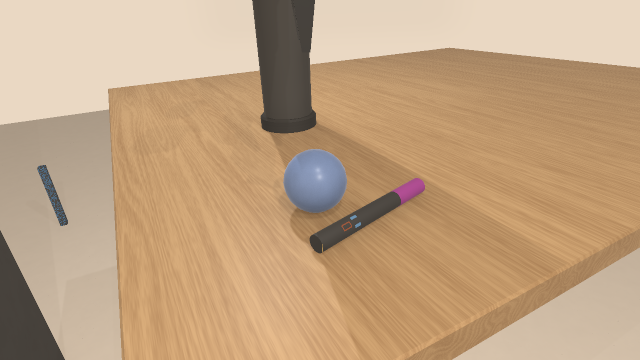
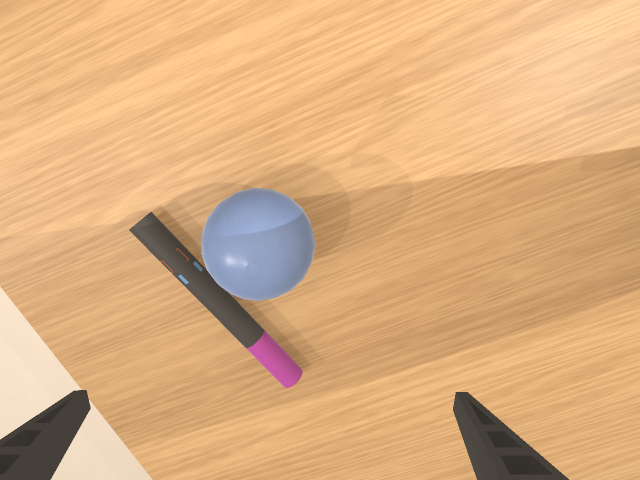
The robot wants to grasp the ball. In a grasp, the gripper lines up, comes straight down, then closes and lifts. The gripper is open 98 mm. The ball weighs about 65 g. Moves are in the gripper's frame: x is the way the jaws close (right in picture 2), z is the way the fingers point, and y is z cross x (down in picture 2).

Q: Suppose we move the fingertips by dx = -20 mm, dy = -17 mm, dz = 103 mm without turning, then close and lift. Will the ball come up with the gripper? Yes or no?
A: No

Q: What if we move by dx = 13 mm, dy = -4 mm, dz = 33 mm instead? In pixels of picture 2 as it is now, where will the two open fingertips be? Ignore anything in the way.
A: (174, 319) and (464, 322)

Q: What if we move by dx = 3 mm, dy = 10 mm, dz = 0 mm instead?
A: (105, 428) and (458, 429)

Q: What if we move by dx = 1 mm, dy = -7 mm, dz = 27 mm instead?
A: (129, 321) and (433, 323)

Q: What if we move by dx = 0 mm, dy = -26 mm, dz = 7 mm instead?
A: (83, 302) and (459, 305)

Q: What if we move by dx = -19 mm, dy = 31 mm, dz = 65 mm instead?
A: (132, 348) and (356, 349)

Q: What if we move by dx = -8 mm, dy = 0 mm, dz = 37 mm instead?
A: (117, 322) and (398, 324)
